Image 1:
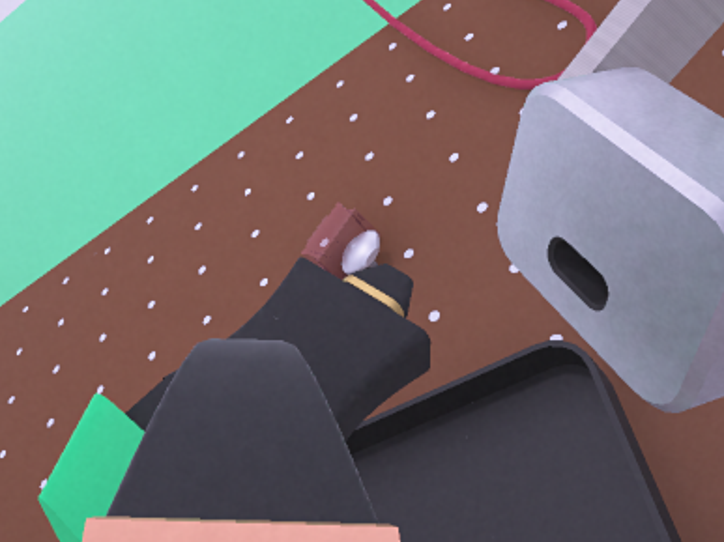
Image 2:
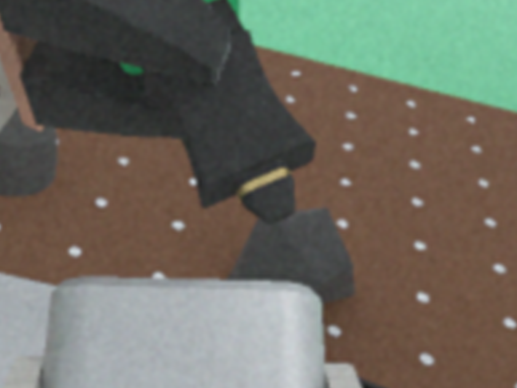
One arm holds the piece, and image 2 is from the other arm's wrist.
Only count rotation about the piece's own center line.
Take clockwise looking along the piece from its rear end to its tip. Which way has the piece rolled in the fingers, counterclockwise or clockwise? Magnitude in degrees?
counterclockwise, 2°
